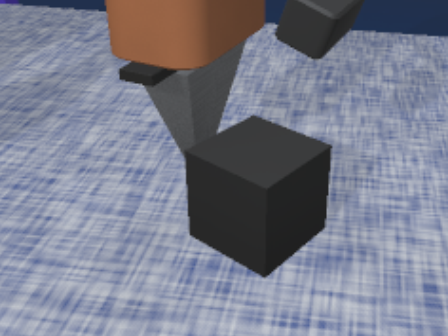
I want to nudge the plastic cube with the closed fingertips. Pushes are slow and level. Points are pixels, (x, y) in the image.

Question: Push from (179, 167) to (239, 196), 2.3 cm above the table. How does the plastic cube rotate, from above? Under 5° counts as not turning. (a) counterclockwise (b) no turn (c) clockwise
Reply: a
